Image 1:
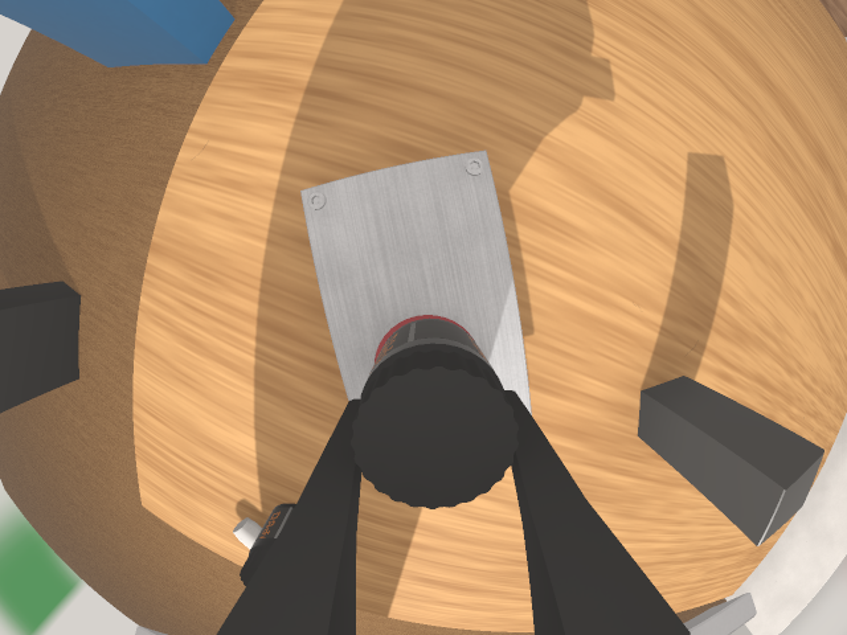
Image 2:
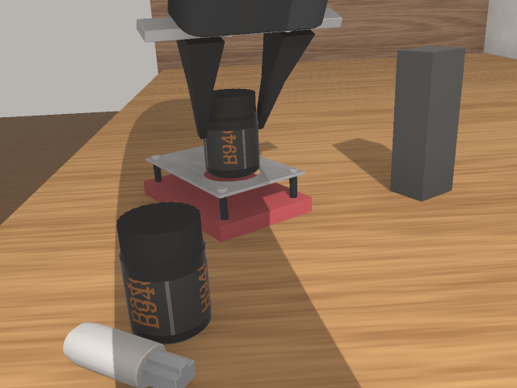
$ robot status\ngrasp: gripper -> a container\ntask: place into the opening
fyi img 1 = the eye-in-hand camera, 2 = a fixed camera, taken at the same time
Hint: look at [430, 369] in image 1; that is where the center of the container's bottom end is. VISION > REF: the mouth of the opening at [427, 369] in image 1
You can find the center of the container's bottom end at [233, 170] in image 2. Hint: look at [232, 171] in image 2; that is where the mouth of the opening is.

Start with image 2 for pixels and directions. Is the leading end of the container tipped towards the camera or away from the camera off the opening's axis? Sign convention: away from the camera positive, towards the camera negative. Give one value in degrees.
0

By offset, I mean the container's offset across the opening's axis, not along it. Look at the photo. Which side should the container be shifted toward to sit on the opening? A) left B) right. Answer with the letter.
A

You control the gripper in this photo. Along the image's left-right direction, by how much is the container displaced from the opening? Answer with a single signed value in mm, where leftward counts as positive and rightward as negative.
-1 mm
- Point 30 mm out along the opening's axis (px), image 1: [429, 405]
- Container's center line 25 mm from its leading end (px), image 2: [230, 132]
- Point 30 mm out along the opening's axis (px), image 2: [228, 125]
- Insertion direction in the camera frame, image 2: [0.05, 0.93, 0.36]
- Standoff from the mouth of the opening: 0 mm
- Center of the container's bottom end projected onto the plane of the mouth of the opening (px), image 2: [233, 170]
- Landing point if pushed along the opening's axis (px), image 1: [430, 368]
